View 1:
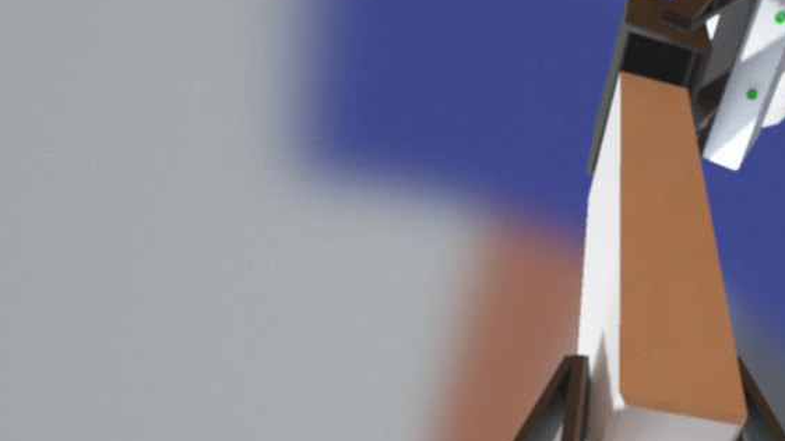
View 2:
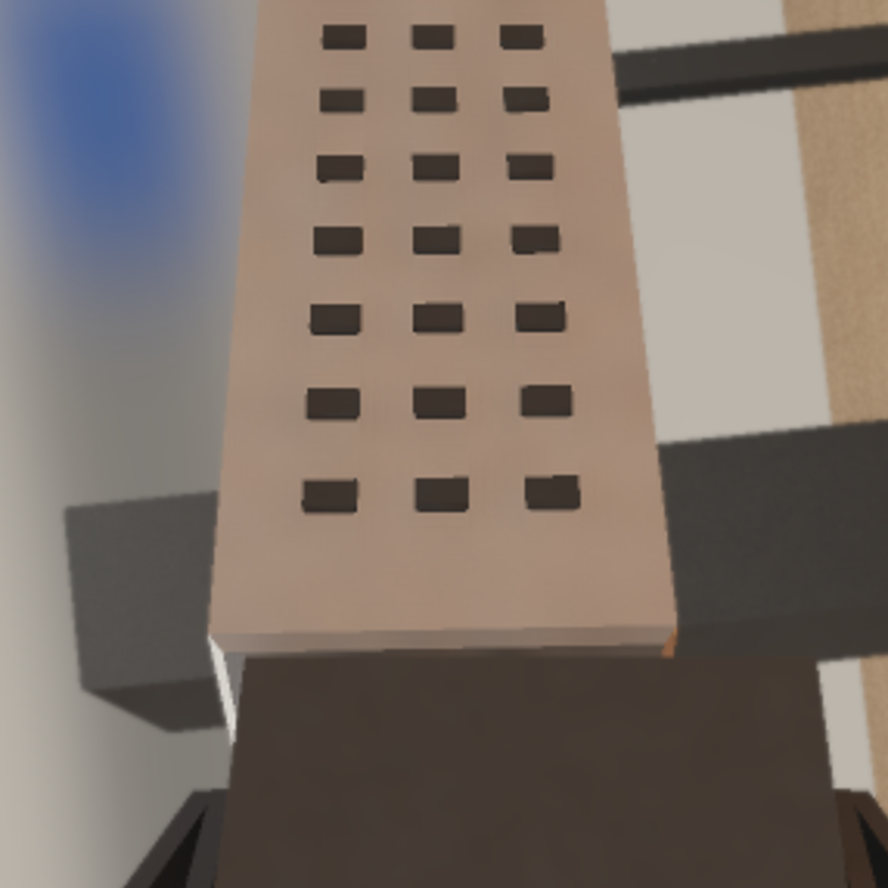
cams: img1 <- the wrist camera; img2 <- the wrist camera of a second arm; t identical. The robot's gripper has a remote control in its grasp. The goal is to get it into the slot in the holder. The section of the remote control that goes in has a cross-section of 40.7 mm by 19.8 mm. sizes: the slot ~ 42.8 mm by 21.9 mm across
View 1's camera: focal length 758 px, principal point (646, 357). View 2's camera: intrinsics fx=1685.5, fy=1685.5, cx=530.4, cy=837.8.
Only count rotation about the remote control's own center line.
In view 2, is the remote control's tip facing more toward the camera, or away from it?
toward
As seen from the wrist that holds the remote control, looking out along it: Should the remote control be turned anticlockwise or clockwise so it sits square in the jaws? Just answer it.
anticlockwise
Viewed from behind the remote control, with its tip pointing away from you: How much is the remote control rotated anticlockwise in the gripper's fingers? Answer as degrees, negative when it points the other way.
-15
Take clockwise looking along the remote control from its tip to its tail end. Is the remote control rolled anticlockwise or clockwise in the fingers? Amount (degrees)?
anticlockwise, 15°
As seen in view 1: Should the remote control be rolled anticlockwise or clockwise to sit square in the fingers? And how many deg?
anticlockwise, 15°
